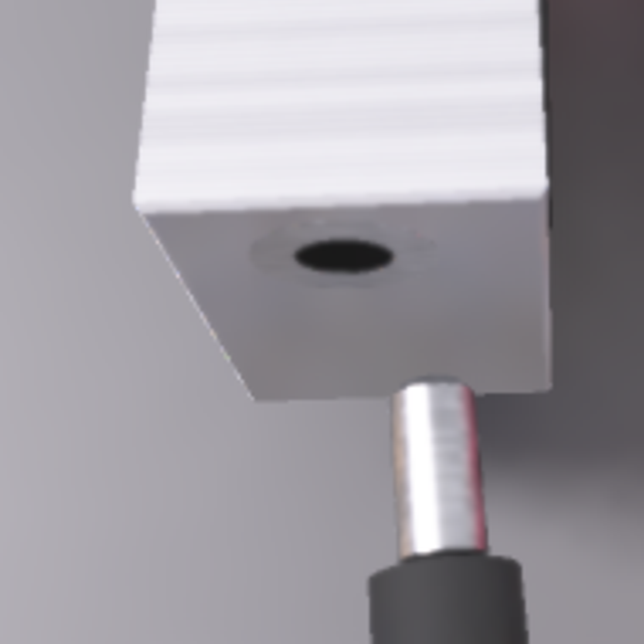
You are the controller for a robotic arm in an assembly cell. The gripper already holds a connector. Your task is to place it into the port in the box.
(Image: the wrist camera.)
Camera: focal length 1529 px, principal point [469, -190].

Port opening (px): [344, 256]
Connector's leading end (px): [430, 384]
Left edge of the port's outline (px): [293, 256]
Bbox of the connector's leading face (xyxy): [400, 374, 460, 394]
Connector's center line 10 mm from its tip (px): [443, 555]
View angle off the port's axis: 70°
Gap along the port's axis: 5 mm
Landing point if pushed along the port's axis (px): [430, 309]

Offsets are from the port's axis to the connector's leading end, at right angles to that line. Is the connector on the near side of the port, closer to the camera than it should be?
No

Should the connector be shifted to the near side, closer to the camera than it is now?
Yes

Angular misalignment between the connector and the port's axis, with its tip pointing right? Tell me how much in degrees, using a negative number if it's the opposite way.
-4

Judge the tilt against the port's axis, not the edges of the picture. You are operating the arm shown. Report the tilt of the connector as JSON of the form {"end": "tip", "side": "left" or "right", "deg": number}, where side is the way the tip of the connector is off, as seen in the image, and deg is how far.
{"end": "tip", "side": "left", "deg": 4}

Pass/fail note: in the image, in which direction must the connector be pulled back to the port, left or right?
Left

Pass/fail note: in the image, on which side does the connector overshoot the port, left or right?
Right
